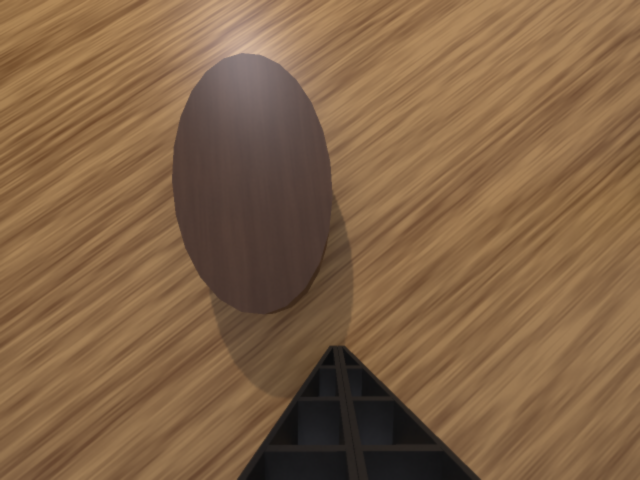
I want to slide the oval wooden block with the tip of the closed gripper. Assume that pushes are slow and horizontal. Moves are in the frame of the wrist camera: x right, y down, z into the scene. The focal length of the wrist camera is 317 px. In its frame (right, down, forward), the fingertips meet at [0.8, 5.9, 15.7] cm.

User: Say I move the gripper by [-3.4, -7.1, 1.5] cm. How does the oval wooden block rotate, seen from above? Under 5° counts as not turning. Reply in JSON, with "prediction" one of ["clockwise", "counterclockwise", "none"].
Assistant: {"prediction": "none"}

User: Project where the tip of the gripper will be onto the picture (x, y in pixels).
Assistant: [273, 218]

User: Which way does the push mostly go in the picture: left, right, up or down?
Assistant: up

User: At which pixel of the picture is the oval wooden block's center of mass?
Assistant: [258, 185]

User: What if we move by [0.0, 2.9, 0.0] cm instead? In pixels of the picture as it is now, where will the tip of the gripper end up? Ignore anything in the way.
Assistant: [337, 417]

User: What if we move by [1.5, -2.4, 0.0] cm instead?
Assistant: [368, 311]

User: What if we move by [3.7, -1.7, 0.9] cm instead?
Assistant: [406, 319]
